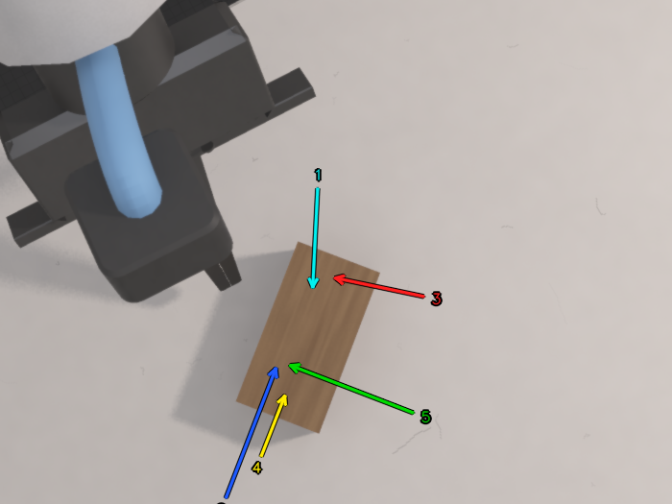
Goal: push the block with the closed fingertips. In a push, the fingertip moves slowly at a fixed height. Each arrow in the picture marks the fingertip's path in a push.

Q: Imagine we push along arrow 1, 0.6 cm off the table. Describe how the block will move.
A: It slides along with almost no turn.
